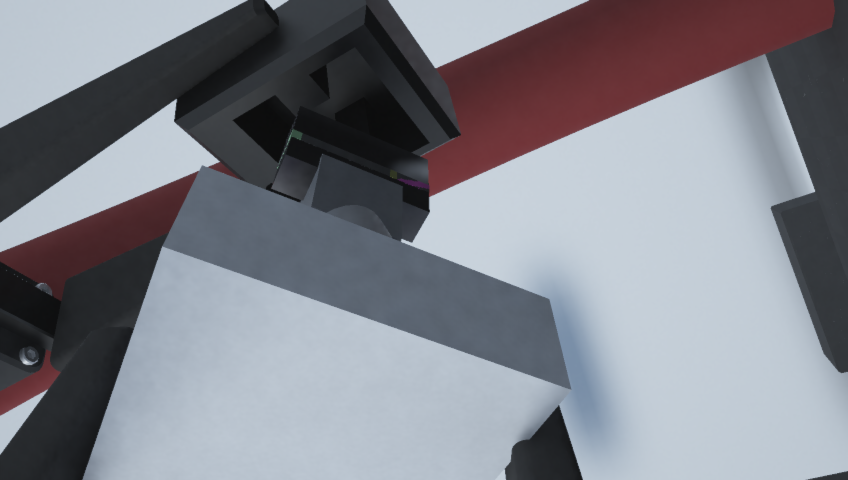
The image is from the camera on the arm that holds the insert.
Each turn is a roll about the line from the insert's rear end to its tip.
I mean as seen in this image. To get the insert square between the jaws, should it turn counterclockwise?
yes
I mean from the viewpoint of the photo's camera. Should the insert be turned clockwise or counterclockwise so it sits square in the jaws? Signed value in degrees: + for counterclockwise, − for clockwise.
26.3
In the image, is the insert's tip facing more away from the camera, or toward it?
away
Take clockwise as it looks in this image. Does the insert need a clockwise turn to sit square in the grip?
no
